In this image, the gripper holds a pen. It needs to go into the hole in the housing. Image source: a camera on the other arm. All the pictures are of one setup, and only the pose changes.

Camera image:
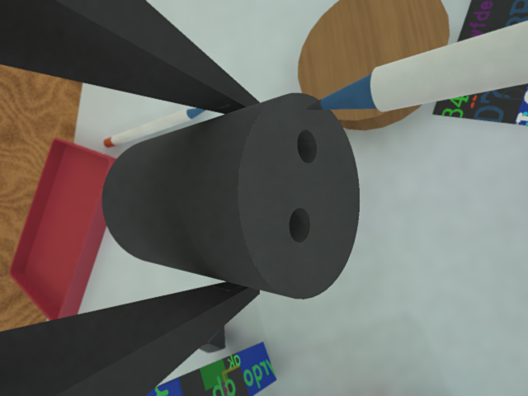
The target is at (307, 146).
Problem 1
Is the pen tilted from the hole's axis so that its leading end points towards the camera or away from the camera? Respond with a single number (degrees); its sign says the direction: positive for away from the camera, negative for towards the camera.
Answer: 2.5
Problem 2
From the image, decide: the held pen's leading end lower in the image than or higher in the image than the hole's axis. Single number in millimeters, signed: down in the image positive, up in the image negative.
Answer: -10
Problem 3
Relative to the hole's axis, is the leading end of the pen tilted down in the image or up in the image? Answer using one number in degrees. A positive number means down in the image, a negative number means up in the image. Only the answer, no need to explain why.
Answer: -1.0
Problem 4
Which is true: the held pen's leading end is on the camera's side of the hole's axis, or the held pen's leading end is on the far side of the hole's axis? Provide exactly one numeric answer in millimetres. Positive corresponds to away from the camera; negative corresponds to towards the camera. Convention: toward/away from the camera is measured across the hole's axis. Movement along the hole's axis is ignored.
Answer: -6
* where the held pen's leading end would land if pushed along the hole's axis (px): (287, 113)
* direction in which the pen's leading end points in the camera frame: [-0.70, -0.01, 0.71]
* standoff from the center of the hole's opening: 7 mm

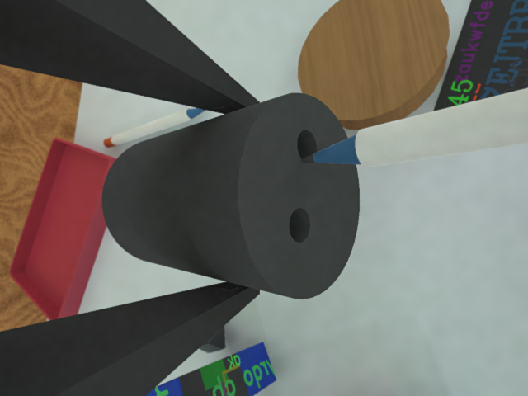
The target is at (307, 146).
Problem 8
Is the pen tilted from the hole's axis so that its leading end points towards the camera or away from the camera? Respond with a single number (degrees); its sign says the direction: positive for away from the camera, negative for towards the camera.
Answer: 1.8
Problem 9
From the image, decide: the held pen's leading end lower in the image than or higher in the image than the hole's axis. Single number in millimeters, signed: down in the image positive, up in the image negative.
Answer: 4
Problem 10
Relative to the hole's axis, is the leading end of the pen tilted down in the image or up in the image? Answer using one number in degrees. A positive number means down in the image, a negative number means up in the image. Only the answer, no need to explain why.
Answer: 3.0
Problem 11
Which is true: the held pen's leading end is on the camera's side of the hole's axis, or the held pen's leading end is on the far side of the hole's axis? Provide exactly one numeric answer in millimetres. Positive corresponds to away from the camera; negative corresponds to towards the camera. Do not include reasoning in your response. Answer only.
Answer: -4
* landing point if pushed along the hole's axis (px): (301, 160)
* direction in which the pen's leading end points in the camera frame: [-0.70, 0.07, 0.71]
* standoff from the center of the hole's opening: 0 mm

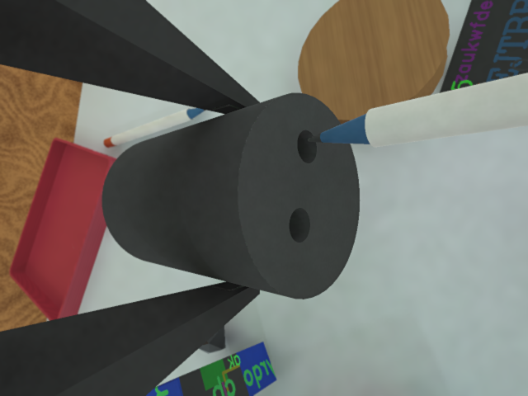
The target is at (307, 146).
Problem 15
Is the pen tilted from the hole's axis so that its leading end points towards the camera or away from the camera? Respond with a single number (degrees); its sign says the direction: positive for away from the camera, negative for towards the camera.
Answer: 0.0
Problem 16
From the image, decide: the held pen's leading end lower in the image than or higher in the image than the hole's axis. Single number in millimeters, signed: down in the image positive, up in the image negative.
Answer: -2
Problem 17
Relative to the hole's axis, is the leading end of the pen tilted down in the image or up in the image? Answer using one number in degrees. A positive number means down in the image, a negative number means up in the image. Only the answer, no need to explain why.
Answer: 0.0
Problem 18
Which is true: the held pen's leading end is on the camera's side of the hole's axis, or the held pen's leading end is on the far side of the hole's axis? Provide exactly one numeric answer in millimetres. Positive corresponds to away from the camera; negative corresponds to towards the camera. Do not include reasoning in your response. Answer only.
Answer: -1
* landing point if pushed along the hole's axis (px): (305, 140)
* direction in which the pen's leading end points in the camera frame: [-0.73, 0.02, 0.69]
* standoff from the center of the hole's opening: 1 mm

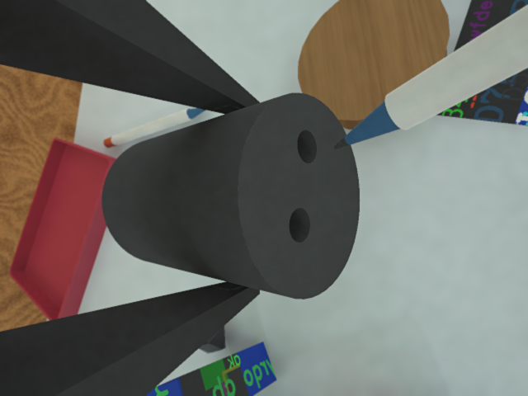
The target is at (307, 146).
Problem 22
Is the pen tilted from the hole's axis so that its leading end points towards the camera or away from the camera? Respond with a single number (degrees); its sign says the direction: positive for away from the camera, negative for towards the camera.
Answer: 5.5
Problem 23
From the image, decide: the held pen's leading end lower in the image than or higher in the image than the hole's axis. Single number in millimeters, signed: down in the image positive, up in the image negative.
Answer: 2
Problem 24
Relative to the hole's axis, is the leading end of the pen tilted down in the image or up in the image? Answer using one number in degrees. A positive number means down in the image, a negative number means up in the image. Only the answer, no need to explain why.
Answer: 18.1
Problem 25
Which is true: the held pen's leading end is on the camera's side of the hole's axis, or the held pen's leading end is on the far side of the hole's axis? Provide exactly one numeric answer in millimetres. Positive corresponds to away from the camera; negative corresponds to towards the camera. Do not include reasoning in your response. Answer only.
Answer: 1
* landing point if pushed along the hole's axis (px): (310, 151)
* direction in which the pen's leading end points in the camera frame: [-0.58, 0.31, 0.76]
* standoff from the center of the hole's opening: 8 mm

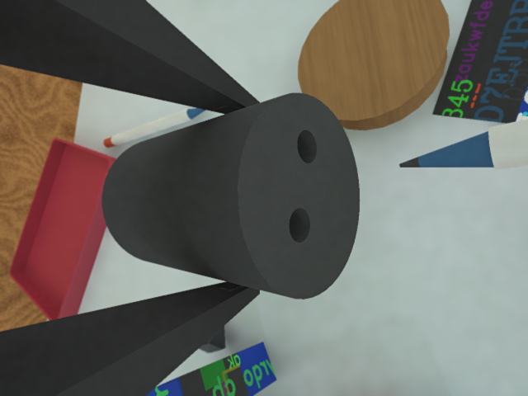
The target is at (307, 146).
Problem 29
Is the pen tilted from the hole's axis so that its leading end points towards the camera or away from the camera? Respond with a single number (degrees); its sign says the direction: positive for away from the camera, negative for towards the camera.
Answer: -1.5
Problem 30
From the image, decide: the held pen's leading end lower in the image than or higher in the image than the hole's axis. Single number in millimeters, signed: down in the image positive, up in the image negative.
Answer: 8
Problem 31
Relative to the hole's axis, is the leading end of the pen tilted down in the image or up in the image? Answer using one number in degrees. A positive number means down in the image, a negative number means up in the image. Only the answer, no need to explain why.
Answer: 4.9
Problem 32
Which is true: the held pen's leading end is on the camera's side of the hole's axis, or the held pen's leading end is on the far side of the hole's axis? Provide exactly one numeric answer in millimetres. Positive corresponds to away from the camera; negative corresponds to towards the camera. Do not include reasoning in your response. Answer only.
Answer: 5
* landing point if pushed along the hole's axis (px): (320, 172)
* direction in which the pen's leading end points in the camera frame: [-0.73, 0.11, 0.67]
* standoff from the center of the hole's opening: 23 mm

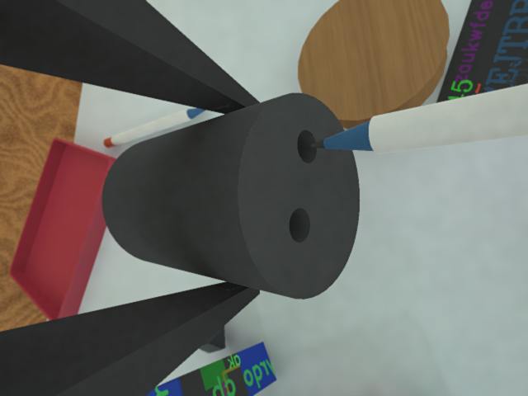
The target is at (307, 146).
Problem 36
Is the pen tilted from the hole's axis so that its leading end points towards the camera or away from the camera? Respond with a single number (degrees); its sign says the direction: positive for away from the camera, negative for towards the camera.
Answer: 0.0
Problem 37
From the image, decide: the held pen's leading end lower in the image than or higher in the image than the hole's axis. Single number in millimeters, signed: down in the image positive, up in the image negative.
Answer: 0
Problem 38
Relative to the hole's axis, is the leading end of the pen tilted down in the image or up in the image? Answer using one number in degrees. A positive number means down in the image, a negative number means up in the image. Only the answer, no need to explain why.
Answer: 0.0
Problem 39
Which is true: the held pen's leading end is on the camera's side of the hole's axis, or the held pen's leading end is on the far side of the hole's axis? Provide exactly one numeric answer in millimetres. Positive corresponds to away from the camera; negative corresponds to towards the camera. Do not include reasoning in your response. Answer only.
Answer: 0
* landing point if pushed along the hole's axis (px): (307, 146)
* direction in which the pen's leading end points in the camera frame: [-0.73, 0.02, 0.69]
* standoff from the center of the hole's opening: 2 mm

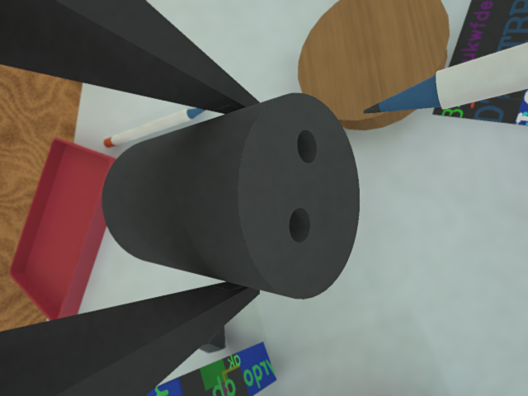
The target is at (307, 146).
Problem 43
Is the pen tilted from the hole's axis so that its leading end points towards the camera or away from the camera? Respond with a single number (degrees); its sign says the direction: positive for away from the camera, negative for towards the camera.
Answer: -5.0
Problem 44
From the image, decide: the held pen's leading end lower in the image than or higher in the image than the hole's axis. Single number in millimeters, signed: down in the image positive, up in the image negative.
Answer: -6
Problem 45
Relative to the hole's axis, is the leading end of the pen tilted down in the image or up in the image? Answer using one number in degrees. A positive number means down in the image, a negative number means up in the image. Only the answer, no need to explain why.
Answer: 3.1
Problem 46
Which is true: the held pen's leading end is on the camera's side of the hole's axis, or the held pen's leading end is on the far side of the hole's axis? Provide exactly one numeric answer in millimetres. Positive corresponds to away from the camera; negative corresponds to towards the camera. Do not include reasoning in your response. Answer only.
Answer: 11
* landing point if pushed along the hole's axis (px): (323, 121)
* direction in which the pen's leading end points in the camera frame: [-0.77, 0.10, 0.63]
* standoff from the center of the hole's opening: 13 mm

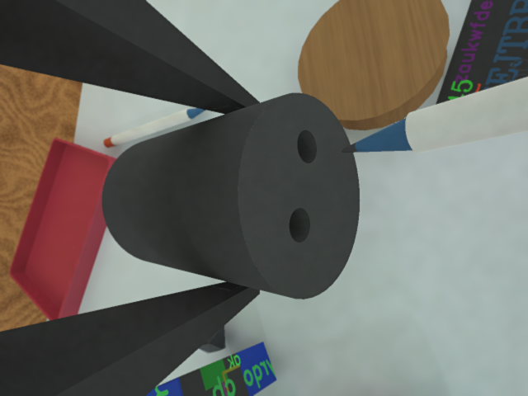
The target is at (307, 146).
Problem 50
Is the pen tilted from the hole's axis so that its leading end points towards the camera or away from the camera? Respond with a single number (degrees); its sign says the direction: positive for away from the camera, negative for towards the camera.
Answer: 4.9
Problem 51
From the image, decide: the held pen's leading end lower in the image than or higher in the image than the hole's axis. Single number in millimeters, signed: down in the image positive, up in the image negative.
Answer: 3
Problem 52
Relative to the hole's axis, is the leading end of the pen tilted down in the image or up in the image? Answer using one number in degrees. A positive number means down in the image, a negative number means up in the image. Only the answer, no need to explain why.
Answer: 5.2
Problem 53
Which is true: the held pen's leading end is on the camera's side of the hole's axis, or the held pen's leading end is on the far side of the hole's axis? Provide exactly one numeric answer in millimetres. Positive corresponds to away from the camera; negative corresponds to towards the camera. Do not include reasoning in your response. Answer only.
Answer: 1
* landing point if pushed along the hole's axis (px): (309, 155)
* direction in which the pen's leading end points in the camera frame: [-0.65, 0.10, 0.76]
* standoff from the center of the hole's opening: 11 mm
